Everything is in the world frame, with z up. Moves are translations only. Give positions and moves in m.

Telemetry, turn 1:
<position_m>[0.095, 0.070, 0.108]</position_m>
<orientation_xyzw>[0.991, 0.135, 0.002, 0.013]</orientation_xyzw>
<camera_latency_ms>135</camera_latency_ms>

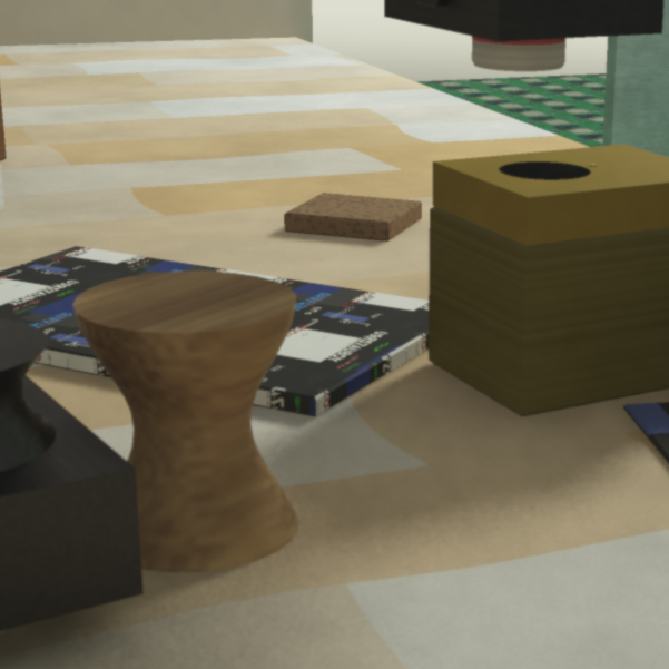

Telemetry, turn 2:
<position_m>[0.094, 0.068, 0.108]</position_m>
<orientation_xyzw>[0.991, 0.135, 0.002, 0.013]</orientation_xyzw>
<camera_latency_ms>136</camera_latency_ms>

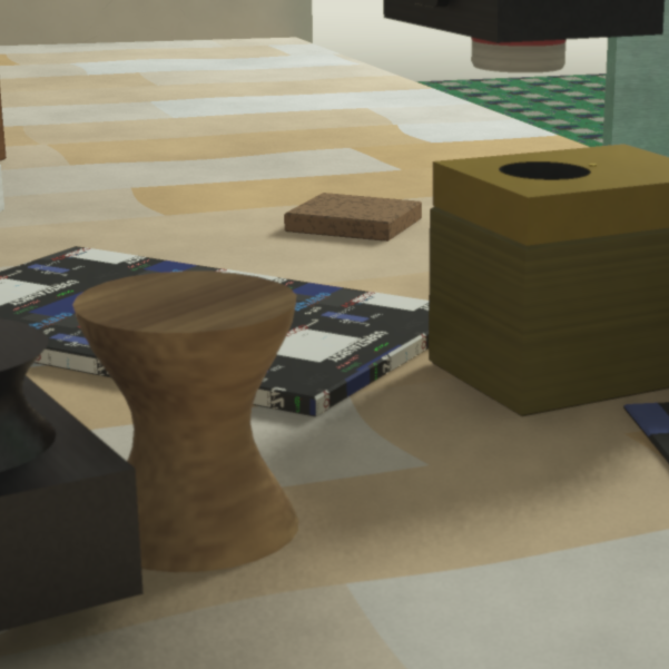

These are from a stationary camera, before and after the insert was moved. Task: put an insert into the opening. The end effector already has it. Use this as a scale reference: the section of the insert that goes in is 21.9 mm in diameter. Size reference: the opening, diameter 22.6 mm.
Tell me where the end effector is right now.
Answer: [0.094, 0.068, 0.108]

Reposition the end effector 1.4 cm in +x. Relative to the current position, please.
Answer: [0.014, 0.000, 0.000]

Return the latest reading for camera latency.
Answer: 136 ms
